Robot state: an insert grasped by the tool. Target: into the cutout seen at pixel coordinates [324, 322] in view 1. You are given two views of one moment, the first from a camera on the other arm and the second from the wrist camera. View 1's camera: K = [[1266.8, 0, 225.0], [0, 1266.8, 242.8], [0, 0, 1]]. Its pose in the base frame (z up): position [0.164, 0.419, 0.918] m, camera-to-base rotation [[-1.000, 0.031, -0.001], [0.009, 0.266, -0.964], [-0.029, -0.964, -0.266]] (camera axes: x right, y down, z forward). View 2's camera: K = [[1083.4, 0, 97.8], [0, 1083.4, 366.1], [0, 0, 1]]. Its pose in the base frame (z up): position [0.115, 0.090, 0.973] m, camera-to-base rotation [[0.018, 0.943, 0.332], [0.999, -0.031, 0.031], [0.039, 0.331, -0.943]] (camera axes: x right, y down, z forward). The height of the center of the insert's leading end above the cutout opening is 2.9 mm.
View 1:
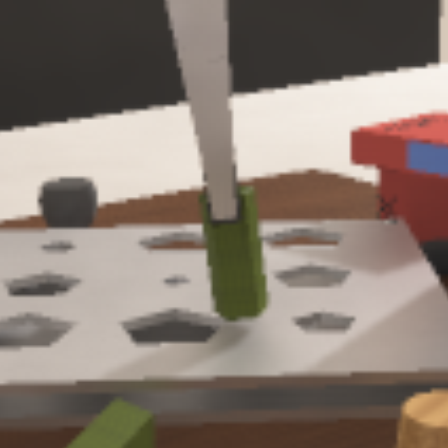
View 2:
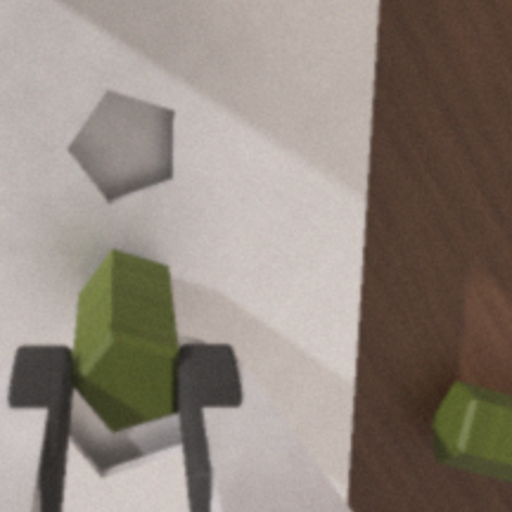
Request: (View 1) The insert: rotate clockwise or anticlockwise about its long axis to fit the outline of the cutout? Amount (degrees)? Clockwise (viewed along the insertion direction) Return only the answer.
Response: 0 deg

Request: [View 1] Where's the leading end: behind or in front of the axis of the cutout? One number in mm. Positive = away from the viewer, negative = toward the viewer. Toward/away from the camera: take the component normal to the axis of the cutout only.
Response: -0.9

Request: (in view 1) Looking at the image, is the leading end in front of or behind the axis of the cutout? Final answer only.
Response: in front

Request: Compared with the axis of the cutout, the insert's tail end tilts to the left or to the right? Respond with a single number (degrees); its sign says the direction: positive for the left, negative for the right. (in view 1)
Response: +6

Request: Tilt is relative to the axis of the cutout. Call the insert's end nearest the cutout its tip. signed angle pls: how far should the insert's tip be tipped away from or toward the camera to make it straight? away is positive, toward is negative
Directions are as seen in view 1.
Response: +3°

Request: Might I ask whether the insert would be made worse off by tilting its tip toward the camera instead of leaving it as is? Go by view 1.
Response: Yes

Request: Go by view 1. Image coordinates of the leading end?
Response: [242, 314]

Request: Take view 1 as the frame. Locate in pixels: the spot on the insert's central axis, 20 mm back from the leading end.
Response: [232, 241]

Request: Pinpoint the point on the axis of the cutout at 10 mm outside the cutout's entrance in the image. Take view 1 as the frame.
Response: [324, 286]

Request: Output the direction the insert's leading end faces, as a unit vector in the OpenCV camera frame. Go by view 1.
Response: [0.13, 0.97, 0.21]

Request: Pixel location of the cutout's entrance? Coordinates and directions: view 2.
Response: [126, 147]

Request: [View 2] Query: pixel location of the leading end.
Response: [128, 291]

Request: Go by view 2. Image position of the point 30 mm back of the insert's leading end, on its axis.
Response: [129, 373]

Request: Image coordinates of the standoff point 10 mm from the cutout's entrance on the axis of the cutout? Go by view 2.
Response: [131, 157]

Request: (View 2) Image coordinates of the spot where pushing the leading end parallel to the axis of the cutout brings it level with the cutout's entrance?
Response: [127, 286]

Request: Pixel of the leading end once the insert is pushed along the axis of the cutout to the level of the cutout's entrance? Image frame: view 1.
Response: [242, 324]
